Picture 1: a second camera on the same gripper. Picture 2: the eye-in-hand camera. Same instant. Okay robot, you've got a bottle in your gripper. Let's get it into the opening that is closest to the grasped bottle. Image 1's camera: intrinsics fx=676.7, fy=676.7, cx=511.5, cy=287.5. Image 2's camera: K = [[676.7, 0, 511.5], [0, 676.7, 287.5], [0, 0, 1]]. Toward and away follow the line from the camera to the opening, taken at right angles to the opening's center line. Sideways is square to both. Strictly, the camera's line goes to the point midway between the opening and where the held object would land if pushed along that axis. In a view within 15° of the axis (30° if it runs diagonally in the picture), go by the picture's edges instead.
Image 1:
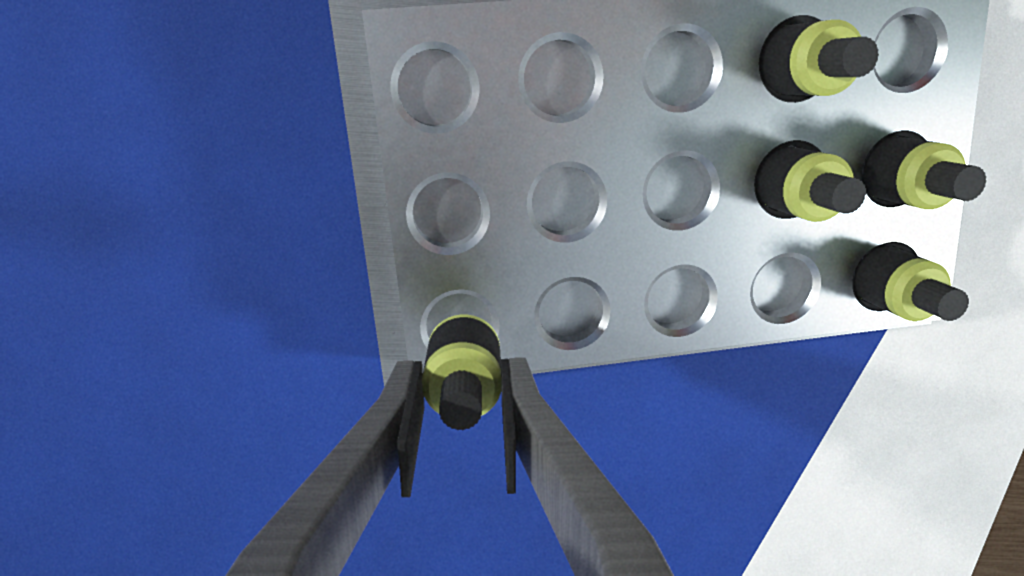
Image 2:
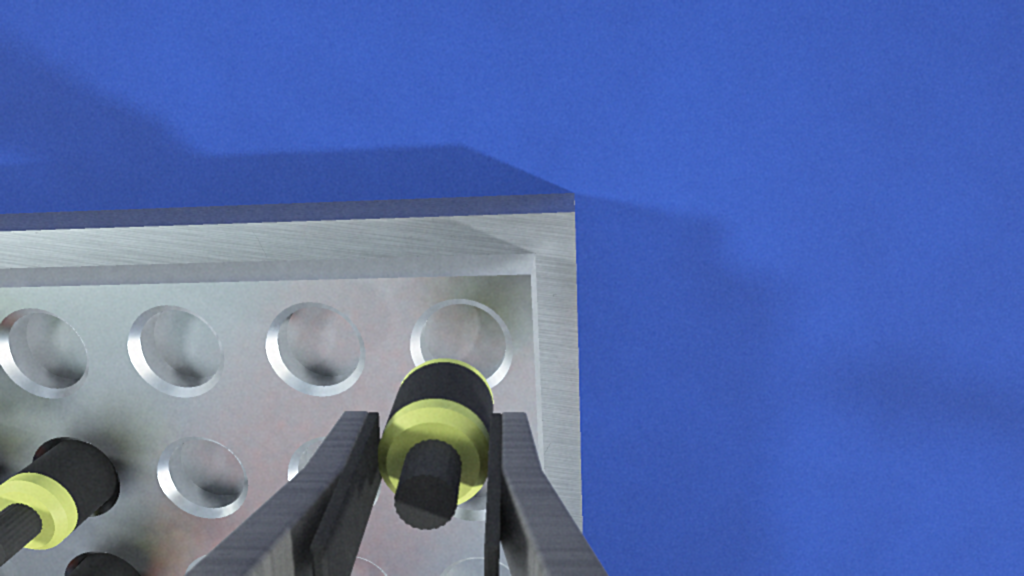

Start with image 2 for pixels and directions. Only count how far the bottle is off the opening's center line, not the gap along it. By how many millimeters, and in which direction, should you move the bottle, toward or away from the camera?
3 mm toward the camera
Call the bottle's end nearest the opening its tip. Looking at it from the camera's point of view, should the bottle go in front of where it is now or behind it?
front
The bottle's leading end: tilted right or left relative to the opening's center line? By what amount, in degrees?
4 degrees left
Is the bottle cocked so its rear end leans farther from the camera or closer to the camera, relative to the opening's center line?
closer
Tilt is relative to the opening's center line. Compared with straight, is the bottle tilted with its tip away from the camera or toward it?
It's tilted with its tip away from the camera.
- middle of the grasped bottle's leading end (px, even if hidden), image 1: [464, 345]
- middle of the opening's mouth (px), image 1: [460, 327]
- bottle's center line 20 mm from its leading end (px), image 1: [462, 374]
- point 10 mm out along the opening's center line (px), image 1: [462, 338]
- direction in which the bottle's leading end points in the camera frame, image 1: [-0.04, -0.33, 0.94]
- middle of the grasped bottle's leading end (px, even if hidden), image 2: [446, 399]
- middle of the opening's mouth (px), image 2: [461, 348]
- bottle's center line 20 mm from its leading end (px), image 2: [437, 443]
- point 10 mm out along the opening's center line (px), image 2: [454, 364]
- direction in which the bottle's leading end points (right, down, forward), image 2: [-0.01, -0.27, 0.96]
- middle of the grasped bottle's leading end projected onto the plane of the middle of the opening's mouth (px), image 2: [462, 358]
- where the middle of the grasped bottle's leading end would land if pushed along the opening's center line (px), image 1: [459, 319]
